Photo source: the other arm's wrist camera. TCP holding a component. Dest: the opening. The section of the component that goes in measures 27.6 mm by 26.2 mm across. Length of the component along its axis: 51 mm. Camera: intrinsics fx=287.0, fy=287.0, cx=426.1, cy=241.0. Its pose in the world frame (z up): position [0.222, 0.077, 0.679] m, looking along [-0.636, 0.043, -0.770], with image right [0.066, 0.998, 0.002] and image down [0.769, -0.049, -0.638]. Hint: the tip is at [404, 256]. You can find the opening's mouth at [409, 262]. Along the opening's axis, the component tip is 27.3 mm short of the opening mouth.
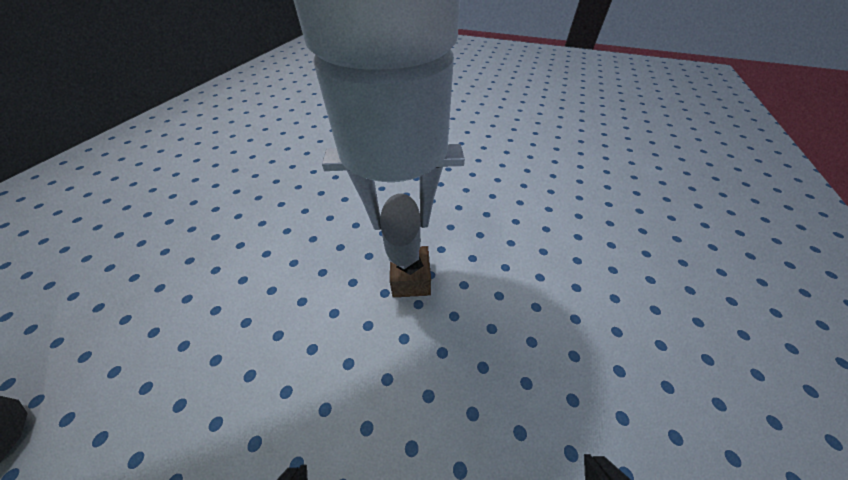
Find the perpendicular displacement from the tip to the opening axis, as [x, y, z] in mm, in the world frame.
[-12.1, 4.5, 0.0]
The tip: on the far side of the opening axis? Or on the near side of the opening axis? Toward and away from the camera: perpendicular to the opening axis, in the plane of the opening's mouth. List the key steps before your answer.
Tip at [404, 256], opening at [409, 262]
Gap along the axis ≈ 27.3 mm
Pushed straight in, it lands at [405, 273]
Its miss has a component of 9.7 px to the near side
Scale that way ≈ 0.82 px/mm
Offset = 9.7 / 0.82 = 11.8 mm
=> Near side
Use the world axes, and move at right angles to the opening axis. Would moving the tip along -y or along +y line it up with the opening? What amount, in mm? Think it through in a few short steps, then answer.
Move right ≈ 5.0 mm, along [-0.05, 1.00, 0.00]
Move to the far side ≈ 11.9 mm, along [-1.00, -0.05, 0.00]
y: 5.0 × 1.0 + 11.9 × -0.05 = 4.4 mm
=> 4.4 mm +y
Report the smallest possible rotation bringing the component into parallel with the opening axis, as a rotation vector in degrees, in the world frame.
[0, 0, 0]
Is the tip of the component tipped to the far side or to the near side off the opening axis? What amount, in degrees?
0°
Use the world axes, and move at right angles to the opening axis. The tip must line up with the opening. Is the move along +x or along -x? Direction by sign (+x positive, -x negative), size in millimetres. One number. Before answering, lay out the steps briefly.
Move right ≈ 5.0 mm, along [-0.05, 1.00, 0.00]
Move to the far side ≈ 11.9 mm, along [-1.00, -0.05, 0.00]
x: 5.0 × -0.05 + 11.9 × -1.0 = -12.2 mm
=> -12.2
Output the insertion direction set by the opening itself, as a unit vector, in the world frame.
[0.00, 0.00, -1.00]
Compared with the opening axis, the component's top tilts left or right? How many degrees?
0°
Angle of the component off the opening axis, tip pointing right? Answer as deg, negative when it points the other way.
0
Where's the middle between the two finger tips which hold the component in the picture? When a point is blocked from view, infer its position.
[401, 226]
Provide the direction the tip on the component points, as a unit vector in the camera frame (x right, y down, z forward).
[0.00, 0.64, 0.77]
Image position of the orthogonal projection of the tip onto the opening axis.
[408, 246]
